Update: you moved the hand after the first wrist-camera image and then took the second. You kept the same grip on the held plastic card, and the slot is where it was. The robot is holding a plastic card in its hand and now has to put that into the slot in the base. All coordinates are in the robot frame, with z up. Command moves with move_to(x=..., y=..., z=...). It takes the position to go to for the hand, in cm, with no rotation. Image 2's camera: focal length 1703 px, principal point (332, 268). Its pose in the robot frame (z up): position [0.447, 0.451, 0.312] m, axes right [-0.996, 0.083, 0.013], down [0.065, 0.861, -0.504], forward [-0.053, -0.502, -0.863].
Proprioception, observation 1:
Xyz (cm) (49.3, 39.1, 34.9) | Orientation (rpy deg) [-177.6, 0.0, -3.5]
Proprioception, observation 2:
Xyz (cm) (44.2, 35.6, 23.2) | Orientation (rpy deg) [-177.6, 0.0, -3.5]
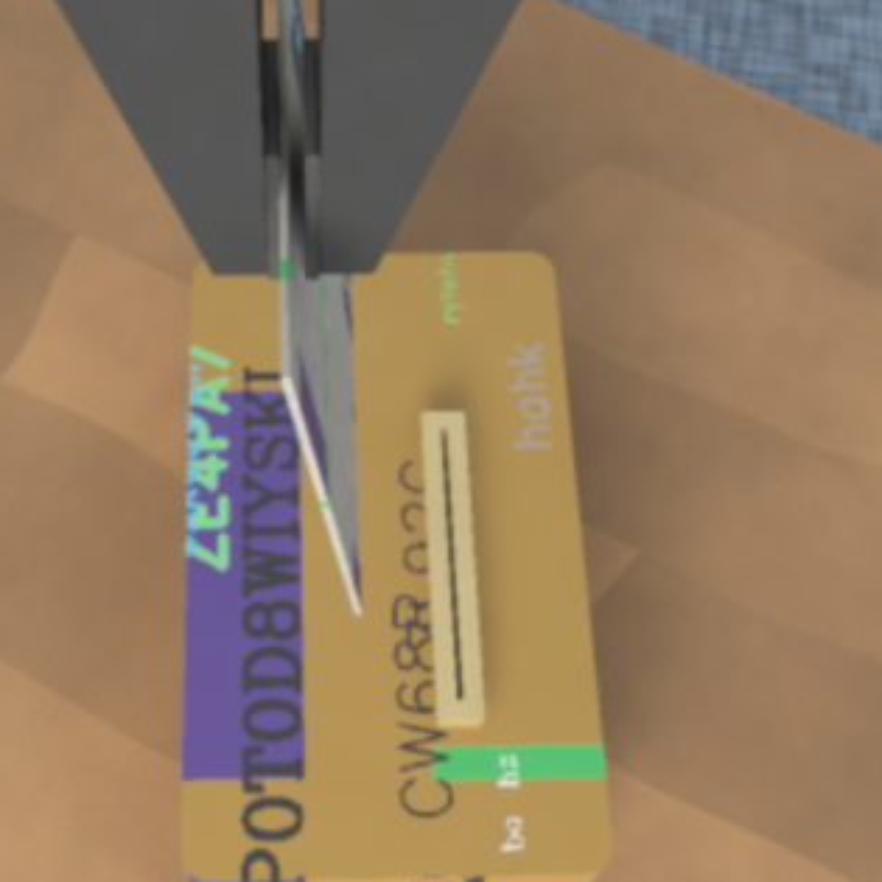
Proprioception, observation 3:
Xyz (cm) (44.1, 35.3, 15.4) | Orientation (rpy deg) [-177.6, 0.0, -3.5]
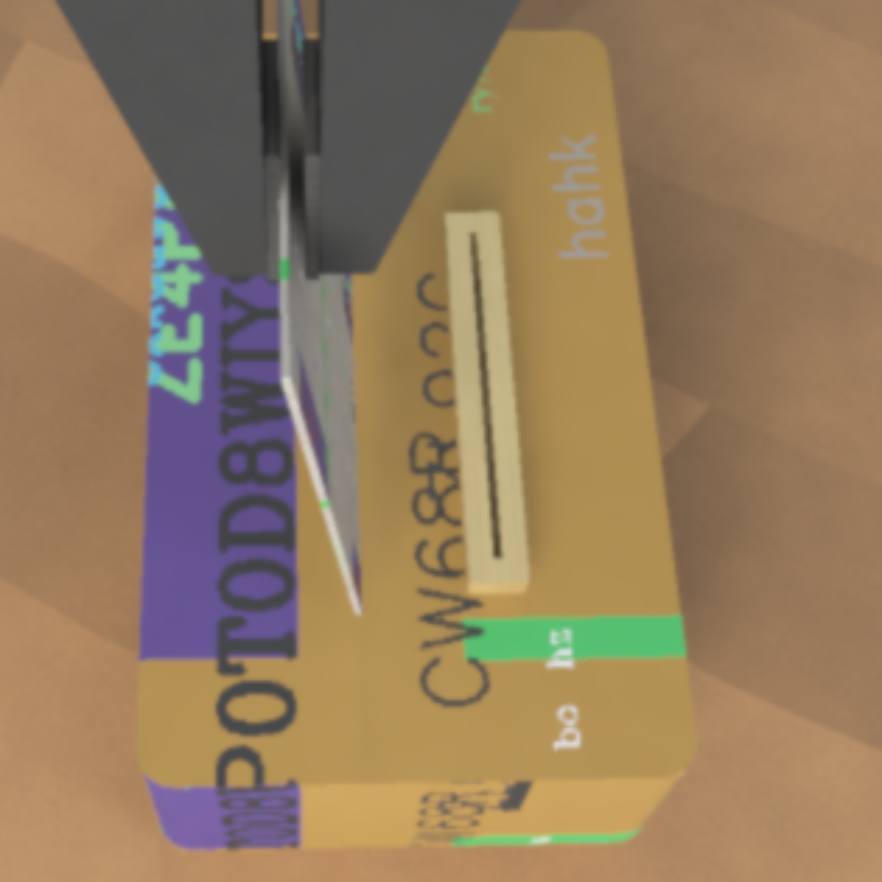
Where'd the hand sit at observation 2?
(44.2, 35.6, 23.2)

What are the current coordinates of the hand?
(44.1, 35.3, 15.4)

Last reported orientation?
[-177.6, 0.0, -3.5]

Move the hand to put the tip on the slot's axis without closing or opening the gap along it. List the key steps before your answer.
Now at (44.1, 35.3, 15.4)
Move by (-2.1, -0.7, 0.0)
x: 44.1 - 2.1 = 42.0
y: 35.3 - 0.7 = 34.6
z: 15.4 + 0.0 = 15.4
So: move_to(x=42.0, y=34.6, z=15.4)
